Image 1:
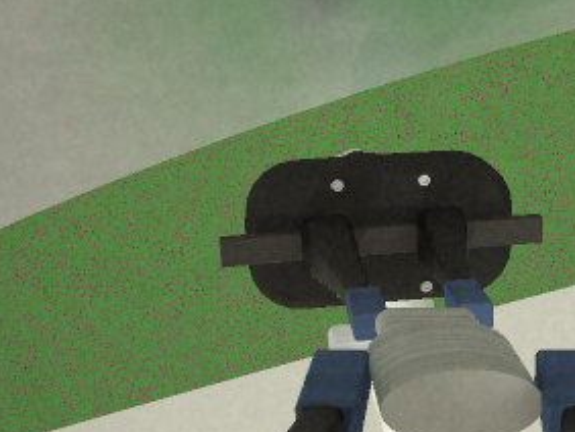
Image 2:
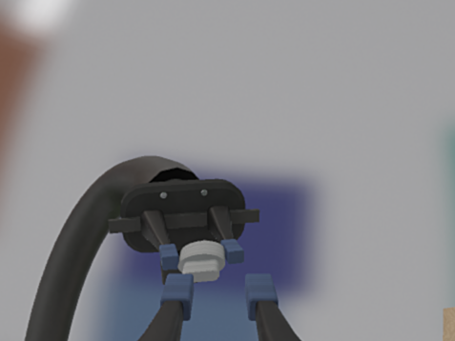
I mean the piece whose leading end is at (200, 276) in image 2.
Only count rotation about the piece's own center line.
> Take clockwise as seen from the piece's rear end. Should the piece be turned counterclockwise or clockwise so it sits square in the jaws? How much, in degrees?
4.7° counterclockwise

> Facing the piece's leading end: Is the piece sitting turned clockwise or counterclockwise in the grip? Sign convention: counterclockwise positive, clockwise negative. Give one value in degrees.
4.7
